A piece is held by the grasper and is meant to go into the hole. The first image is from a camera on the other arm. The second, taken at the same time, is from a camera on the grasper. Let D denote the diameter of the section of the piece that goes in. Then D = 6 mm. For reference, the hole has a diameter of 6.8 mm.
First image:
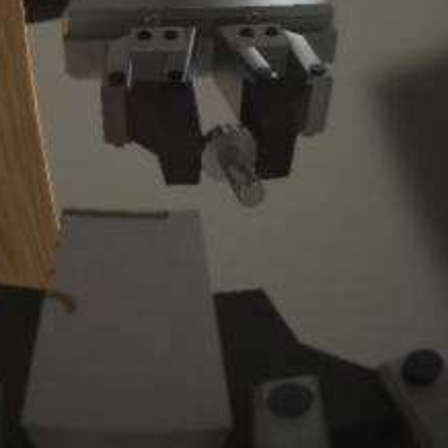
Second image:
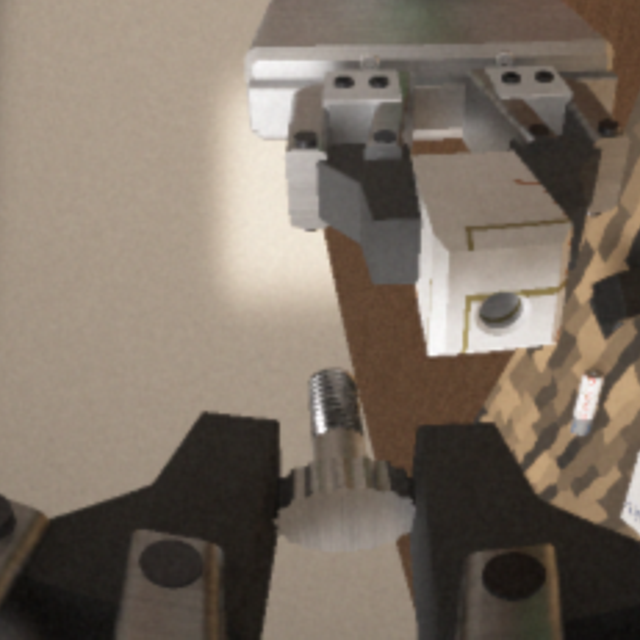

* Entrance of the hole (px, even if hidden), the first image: (129, 255)
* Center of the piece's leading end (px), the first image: (252, 196)
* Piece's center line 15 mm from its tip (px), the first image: (232, 161)
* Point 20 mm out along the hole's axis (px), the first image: (130, 183)
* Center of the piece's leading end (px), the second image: (332, 382)
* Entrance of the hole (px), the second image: (502, 313)
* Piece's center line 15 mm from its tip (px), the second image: (342, 476)
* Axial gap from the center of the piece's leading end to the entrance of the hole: 15 mm
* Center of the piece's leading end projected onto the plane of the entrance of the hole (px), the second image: (334, 320)
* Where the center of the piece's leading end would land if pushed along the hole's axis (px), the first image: (269, 248)
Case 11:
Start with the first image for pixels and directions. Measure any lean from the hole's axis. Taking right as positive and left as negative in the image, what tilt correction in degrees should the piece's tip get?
-6°
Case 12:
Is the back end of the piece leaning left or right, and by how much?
Left, 6°
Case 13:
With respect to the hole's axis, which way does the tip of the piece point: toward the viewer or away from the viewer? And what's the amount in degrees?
6 deg toward
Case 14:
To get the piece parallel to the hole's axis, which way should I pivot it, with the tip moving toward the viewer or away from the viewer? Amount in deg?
6 deg away
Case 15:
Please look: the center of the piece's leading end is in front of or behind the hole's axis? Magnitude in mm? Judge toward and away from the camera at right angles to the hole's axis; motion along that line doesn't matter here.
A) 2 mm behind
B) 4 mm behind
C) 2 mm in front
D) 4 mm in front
B
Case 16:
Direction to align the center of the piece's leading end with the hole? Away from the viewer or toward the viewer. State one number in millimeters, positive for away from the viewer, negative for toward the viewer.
-4
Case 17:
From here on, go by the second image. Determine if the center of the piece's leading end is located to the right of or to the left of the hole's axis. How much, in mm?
24 mm left
